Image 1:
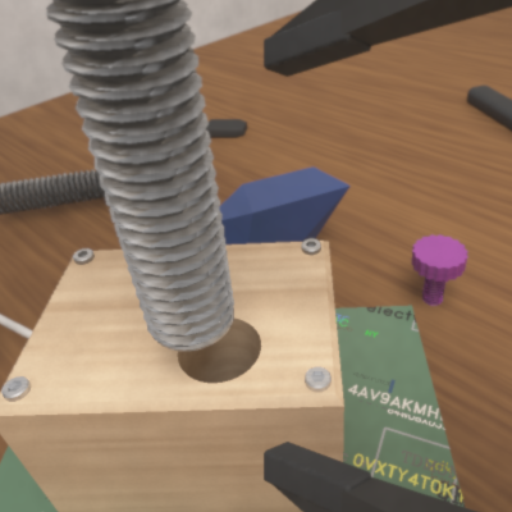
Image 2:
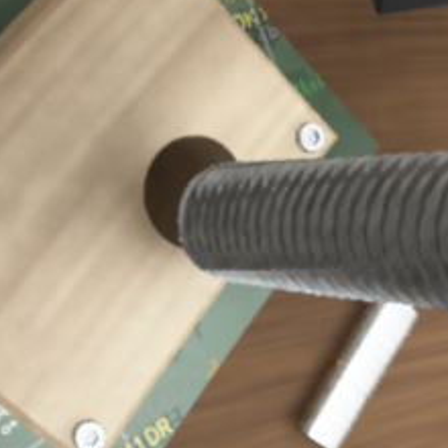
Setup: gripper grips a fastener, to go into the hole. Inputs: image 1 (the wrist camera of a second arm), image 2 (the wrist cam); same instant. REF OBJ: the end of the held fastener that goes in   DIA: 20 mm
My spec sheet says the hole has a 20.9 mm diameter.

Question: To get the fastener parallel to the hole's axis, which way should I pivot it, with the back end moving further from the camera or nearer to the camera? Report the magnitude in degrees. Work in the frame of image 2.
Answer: nearer, 3°
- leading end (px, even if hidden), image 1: (192, 318)
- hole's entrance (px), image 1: (219, 348)
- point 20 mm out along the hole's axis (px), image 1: (206, 289)
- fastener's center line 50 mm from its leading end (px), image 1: (144, 113)
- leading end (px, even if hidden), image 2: (225, 221)
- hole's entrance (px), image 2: (195, 192)
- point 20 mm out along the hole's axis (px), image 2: (241, 191)
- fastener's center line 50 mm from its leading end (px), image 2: (400, 228)
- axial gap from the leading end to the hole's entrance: 14 mm
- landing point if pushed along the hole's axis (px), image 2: (194, 220)
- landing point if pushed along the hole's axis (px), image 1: (202, 358)
